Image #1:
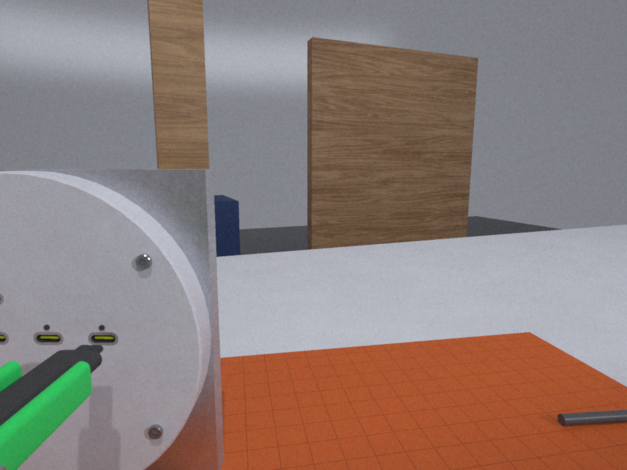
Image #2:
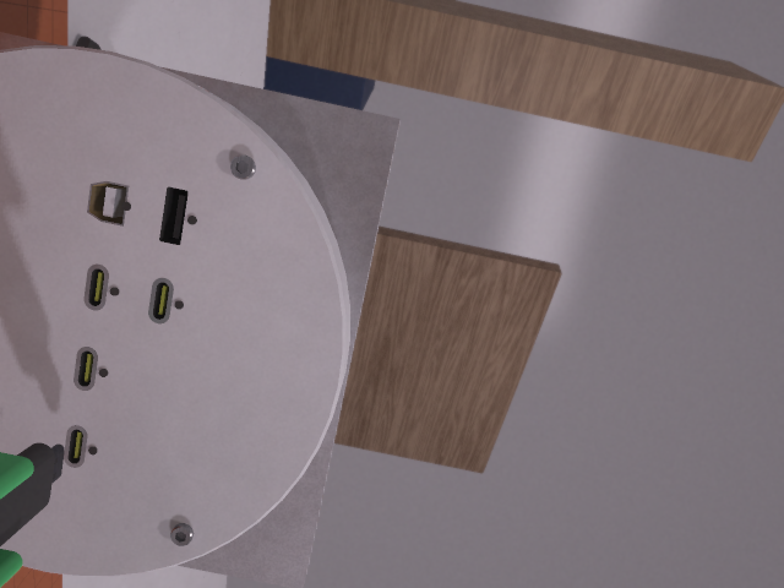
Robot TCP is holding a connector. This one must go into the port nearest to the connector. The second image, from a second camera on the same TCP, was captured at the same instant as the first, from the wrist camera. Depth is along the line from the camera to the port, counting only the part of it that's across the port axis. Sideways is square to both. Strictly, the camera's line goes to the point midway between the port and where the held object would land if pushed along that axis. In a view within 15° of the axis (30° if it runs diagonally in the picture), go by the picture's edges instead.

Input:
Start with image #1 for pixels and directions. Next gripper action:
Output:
It's lined up and straight, so push it straight in.
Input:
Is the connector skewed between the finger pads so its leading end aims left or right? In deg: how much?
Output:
0°
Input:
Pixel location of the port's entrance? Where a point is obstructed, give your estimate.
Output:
x=103, y=338
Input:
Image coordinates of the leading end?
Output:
x=91, y=348
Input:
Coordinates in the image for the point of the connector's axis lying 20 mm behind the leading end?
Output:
x=52, y=379
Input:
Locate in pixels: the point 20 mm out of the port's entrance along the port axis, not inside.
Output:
x=68, y=366
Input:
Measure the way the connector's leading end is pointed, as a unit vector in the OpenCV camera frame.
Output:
[0.01, -0.16, 0.99]
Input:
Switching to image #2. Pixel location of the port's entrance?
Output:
x=75, y=446
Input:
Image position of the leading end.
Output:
x=58, y=460
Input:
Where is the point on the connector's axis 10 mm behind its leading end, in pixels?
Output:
x=31, y=481
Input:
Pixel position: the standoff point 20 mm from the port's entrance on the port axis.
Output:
x=23, y=487
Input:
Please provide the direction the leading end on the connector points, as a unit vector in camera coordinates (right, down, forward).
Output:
[0.01, -0.17, 0.99]
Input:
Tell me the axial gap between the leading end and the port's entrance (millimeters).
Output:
7.5
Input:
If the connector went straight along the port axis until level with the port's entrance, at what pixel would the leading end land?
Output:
x=75, y=446
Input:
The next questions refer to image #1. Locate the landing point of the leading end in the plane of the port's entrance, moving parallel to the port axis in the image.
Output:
x=103, y=338
